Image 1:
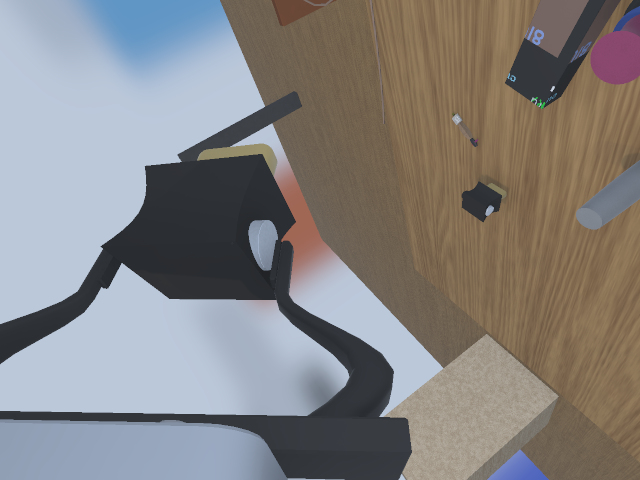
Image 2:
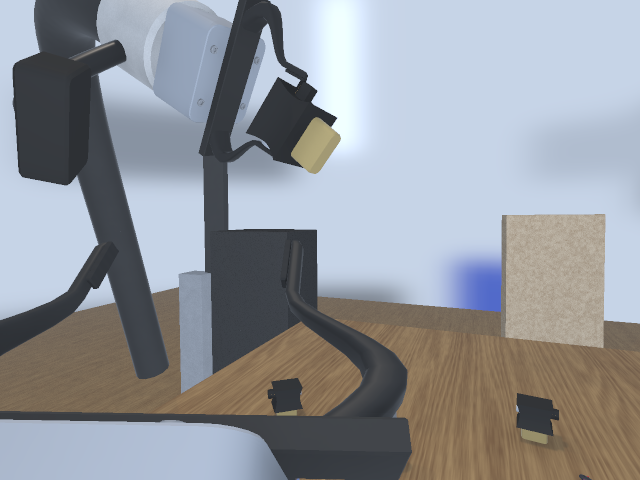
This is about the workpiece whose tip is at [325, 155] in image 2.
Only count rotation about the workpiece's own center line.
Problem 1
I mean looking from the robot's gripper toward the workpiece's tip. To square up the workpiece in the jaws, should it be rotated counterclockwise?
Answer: no

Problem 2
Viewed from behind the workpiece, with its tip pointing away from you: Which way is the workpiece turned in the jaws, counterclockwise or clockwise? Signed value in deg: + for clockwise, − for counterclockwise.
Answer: -11

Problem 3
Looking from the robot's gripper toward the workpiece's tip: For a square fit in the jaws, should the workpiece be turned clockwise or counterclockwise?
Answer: clockwise
